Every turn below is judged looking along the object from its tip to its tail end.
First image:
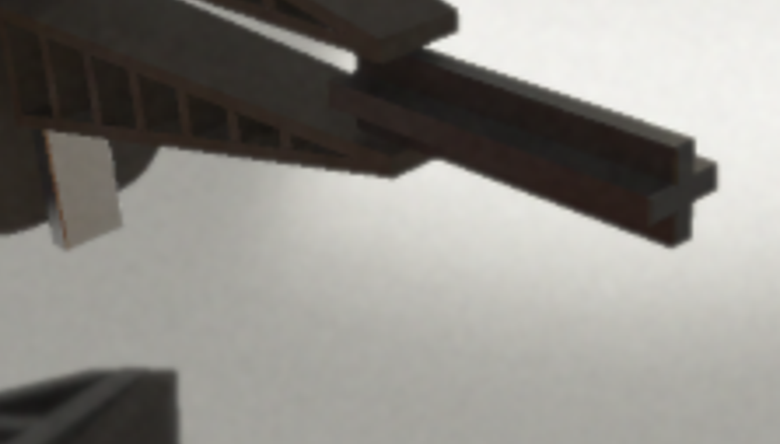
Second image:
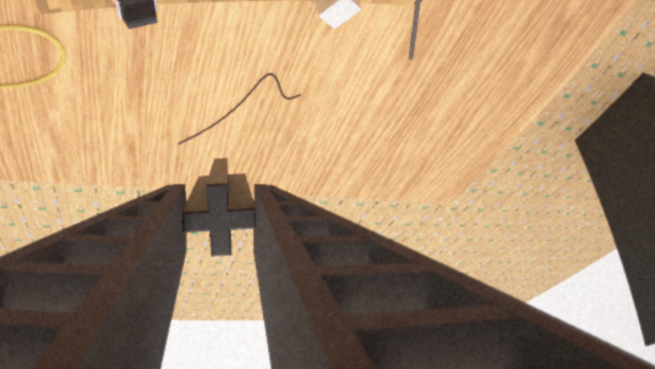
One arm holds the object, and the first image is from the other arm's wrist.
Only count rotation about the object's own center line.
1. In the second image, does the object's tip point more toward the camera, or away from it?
Away
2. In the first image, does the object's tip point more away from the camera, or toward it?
Toward
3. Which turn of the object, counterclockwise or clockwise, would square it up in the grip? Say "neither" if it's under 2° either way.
Counterclockwise
